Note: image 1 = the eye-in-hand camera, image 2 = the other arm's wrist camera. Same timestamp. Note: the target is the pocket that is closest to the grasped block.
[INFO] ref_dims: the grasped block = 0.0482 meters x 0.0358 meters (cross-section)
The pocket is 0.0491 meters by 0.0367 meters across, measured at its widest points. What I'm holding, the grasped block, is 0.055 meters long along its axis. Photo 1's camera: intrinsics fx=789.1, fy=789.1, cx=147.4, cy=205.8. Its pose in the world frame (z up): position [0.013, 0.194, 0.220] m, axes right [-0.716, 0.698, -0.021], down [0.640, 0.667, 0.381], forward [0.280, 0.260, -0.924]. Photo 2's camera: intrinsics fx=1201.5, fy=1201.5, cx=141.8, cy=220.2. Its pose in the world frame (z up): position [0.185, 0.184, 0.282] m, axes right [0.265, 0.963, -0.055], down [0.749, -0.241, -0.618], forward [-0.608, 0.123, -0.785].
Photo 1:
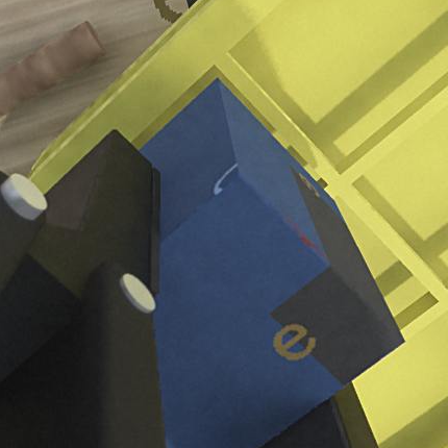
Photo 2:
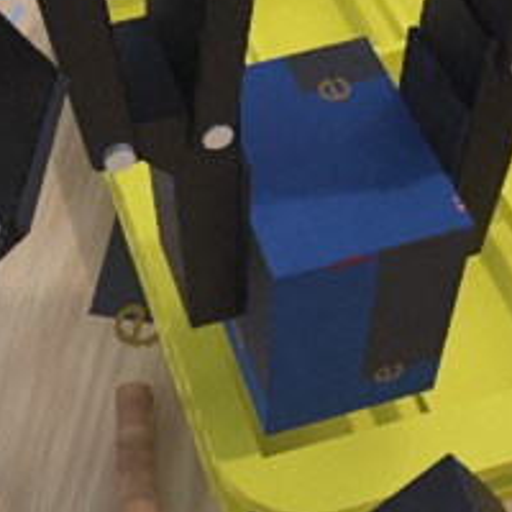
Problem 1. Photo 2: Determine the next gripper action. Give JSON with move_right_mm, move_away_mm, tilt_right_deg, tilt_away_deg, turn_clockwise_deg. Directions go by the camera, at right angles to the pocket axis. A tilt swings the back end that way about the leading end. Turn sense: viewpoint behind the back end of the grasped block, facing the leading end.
{"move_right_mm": -0.1, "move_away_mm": -0.1, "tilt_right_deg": 0, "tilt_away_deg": 0, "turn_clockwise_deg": 0}
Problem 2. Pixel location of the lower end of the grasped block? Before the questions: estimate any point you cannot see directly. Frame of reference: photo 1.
(189, 215)
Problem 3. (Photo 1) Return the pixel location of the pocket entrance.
(188, 201)
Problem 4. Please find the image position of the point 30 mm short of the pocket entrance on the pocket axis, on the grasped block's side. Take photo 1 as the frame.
(192, 261)
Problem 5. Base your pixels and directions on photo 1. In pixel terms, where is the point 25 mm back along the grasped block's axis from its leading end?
(192, 269)
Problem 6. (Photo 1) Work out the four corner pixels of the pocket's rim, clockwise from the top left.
(51, 216), (214, 64), (328, 184), (165, 320)
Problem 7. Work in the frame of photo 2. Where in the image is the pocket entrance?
(305, 338)
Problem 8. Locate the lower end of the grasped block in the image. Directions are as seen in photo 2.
(308, 317)
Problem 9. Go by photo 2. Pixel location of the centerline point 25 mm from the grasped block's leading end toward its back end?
(314, 248)
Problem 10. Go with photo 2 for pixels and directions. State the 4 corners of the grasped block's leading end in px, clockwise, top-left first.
(194, 251), (345, 212), (433, 390), (265, 437)
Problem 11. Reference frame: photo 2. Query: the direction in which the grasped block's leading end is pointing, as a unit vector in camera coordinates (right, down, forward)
[0.06, 0.61, 0.79]
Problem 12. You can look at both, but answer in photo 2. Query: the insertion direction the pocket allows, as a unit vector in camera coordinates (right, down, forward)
[0.05, 0.62, 0.78]
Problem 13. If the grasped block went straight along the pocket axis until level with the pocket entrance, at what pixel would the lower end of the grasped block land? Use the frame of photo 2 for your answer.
(306, 338)
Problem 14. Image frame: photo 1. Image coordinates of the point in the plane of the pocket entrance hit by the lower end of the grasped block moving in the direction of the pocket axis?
(188, 201)
